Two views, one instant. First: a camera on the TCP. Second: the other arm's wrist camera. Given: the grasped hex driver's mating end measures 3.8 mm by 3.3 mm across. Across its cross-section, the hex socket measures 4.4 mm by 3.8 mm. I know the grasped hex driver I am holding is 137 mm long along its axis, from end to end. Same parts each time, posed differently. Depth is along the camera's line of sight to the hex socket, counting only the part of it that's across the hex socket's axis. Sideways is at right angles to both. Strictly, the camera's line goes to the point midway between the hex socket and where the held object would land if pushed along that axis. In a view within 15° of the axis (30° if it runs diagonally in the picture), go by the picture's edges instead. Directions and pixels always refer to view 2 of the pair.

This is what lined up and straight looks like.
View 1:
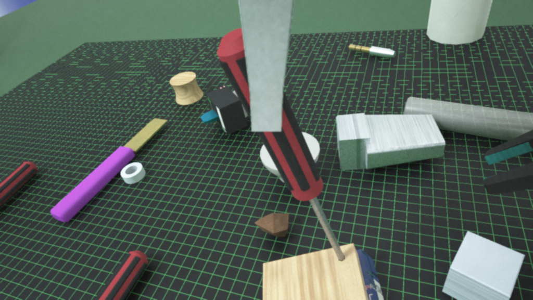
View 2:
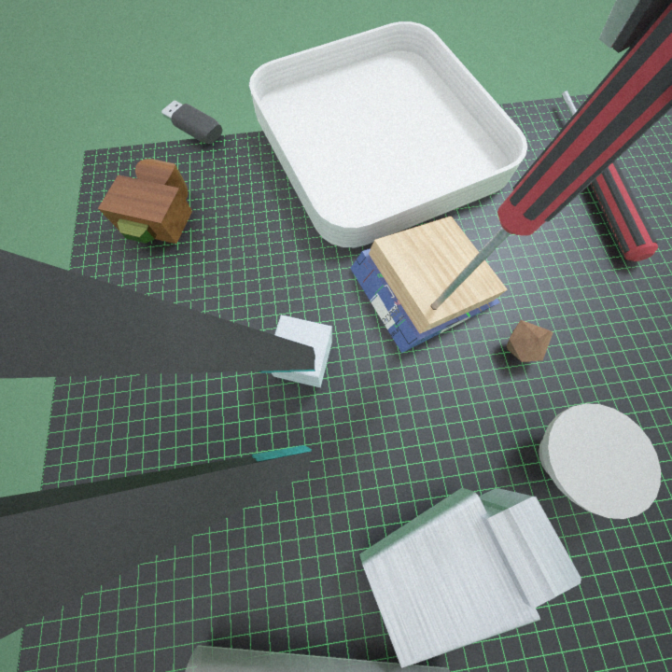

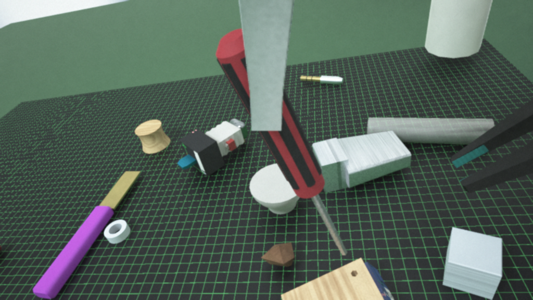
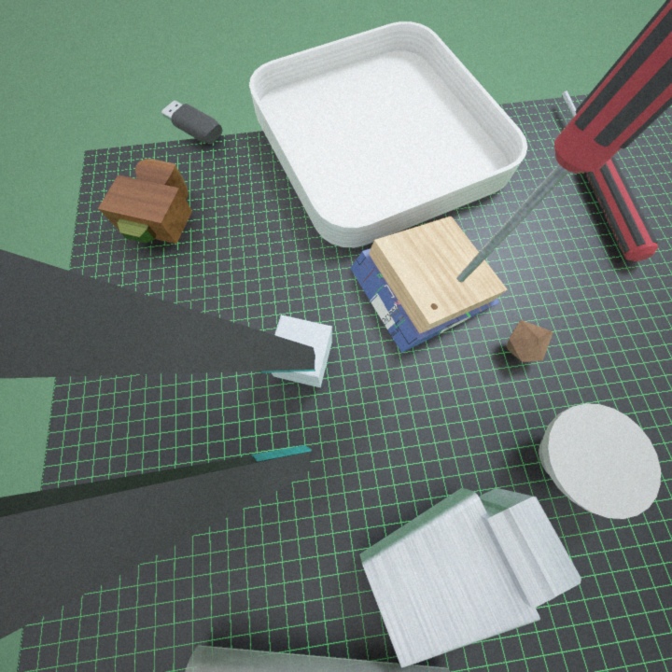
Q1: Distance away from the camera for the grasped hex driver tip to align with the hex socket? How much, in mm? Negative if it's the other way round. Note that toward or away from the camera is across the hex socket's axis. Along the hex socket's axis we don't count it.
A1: 0.0

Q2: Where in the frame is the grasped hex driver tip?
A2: (460, 279)

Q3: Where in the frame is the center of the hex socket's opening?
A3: (434, 306)

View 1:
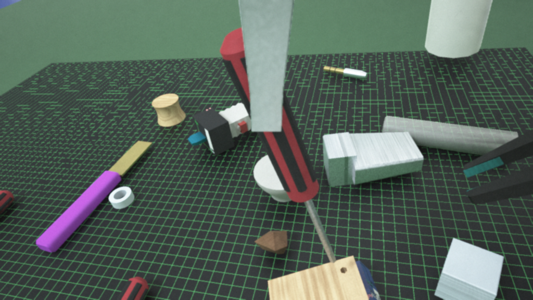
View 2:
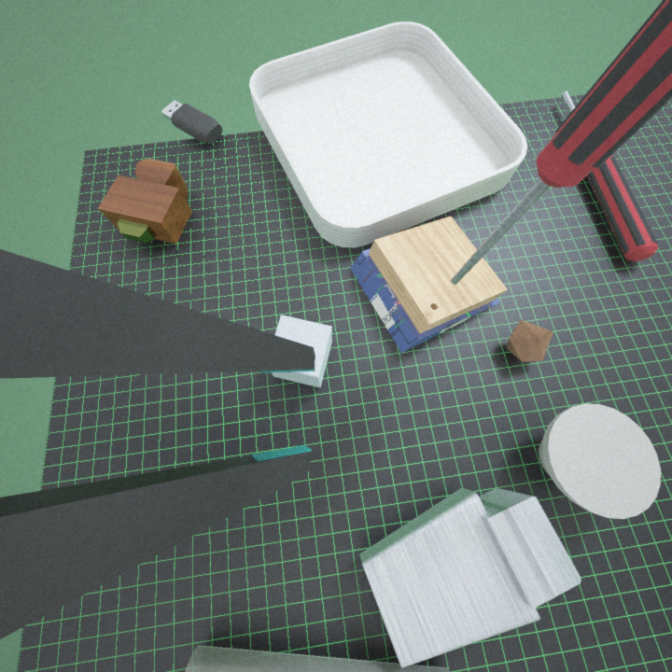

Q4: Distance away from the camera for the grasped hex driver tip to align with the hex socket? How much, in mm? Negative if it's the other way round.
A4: -4.0

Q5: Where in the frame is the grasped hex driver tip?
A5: (453, 281)

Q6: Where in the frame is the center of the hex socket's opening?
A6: (434, 306)

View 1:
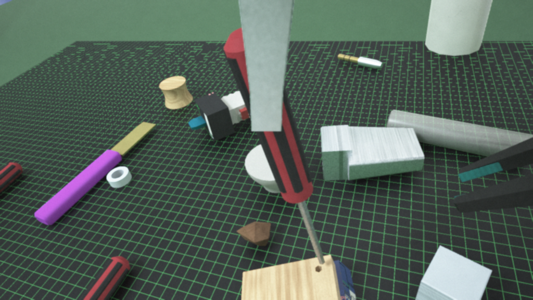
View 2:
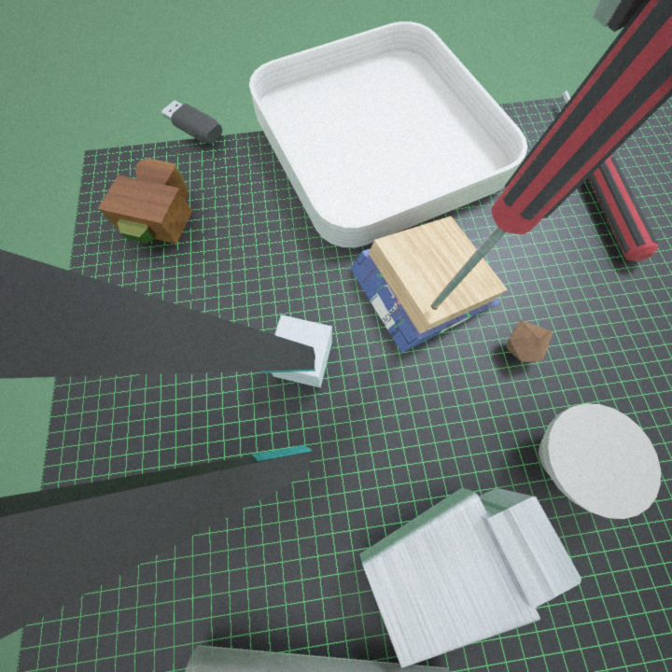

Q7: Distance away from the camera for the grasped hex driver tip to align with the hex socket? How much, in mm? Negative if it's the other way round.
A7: 3.6

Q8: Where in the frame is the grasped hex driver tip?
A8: (434, 305)

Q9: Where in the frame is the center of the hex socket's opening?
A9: (434, 306)
